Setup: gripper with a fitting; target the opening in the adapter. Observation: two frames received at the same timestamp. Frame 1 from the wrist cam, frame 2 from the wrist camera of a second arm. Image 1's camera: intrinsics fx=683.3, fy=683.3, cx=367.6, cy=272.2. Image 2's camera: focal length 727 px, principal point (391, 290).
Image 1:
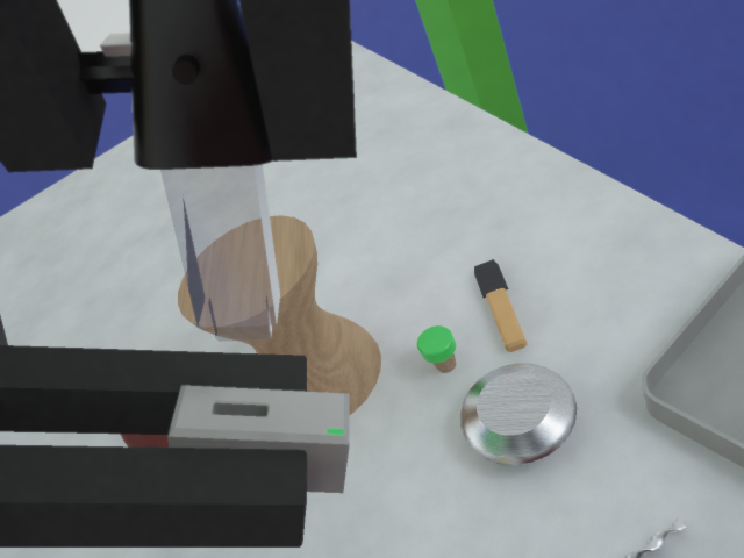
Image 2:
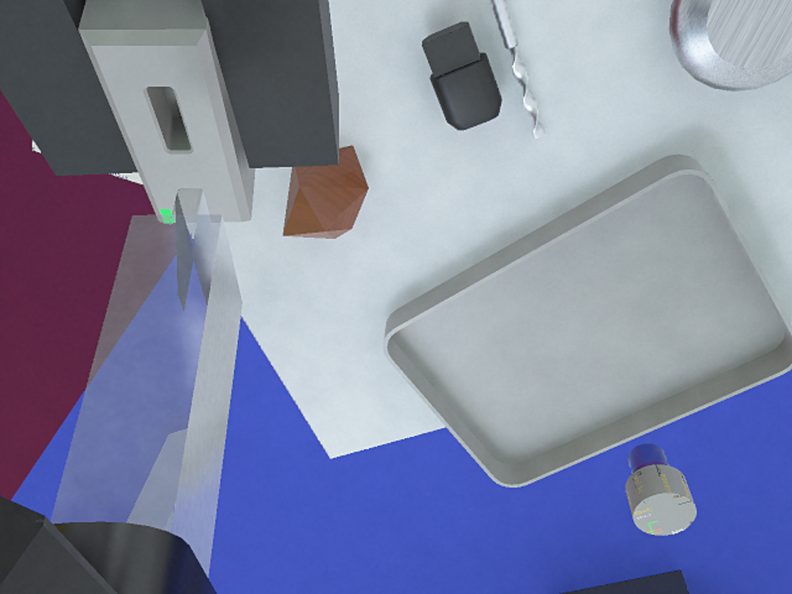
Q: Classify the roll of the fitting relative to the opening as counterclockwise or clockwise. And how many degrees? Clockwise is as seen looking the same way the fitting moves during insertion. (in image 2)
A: 0.0°

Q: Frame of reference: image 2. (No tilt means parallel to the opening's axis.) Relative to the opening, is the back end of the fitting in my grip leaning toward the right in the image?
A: No

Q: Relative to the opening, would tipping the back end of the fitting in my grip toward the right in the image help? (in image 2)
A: Yes

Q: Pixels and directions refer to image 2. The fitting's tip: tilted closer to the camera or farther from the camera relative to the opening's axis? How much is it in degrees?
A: farther, 7.1°

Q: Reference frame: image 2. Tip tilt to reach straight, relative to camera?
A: 7.1° toward the camera.

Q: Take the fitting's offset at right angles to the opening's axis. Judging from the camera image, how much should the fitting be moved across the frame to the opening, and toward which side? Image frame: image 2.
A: 5 mm toward the left

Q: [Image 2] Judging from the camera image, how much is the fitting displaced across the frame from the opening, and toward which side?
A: 5 mm toward the right
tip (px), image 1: (244, 336)
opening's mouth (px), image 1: (240, 408)
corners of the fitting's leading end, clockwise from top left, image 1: (219, 332), (271, 330), (269, 339), (217, 341)
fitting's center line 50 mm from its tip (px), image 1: (197, 76)
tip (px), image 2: (199, 220)
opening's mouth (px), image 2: (169, 122)
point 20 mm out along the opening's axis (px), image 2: (146, 262)
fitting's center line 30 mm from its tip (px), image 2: (151, 478)
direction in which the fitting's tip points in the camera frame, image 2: [-0.03, -0.78, 0.62]
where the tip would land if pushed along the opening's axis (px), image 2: (211, 123)
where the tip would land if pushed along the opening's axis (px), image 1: (244, 390)

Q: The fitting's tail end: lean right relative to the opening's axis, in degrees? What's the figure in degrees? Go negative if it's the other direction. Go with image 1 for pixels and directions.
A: -7.6
